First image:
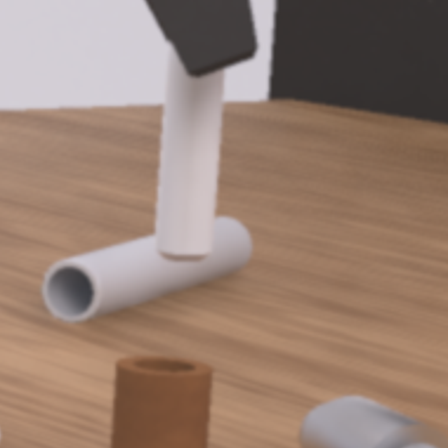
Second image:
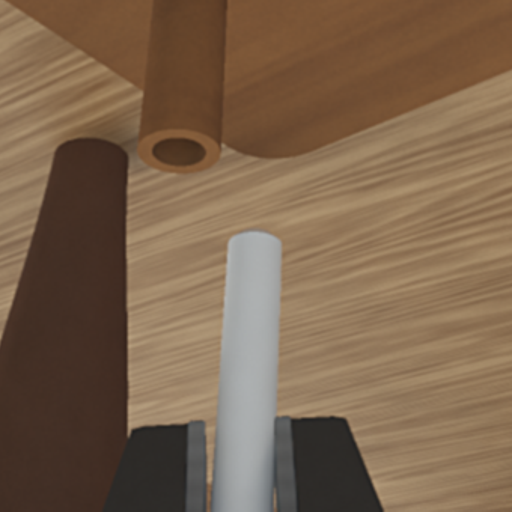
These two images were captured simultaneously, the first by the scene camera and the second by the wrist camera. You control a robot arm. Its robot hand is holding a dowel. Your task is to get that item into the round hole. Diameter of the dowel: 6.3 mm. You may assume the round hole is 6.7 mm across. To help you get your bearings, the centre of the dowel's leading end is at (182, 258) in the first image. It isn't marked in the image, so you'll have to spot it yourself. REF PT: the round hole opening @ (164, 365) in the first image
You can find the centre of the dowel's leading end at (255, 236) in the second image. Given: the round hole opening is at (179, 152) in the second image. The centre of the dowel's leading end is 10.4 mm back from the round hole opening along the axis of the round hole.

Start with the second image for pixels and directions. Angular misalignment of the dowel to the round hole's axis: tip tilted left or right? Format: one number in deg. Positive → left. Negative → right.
-1.9
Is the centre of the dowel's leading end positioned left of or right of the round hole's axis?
right
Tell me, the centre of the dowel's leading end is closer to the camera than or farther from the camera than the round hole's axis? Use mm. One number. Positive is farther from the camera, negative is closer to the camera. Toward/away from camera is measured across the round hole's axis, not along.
1.2
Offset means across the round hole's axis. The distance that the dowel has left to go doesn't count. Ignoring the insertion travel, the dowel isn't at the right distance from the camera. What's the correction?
Bring it closer to the camera.
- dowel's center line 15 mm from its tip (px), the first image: (191, 125)
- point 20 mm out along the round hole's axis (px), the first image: (176, 184)
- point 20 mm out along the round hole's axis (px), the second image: (167, 310)
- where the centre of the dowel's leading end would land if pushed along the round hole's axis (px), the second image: (256, 159)
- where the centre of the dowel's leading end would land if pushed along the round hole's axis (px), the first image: (176, 349)
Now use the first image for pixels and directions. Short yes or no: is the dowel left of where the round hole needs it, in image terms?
No
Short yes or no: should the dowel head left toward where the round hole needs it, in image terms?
Yes
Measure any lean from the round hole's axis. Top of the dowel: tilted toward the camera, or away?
Toward
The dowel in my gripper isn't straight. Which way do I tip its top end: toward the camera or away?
Away from the camera.
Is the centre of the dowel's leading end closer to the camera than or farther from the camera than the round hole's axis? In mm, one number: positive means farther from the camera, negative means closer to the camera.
9.6
